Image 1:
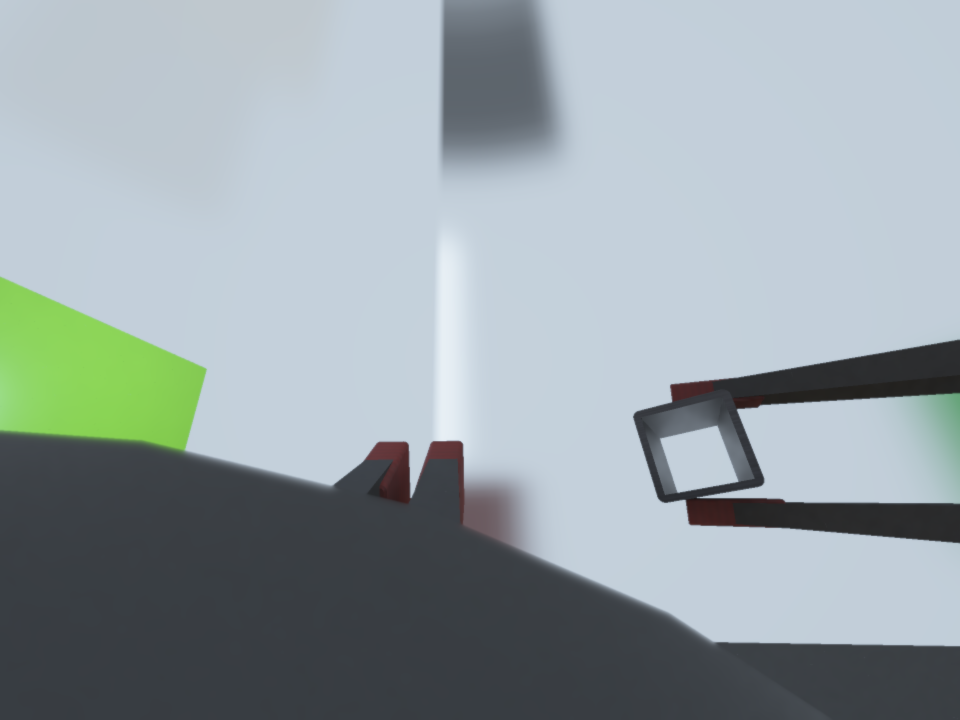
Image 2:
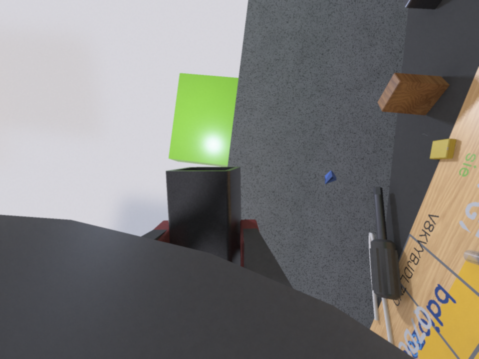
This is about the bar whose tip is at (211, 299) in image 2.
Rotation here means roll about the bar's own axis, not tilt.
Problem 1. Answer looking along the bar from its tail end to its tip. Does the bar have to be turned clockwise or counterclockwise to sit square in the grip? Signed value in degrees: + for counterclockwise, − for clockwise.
10
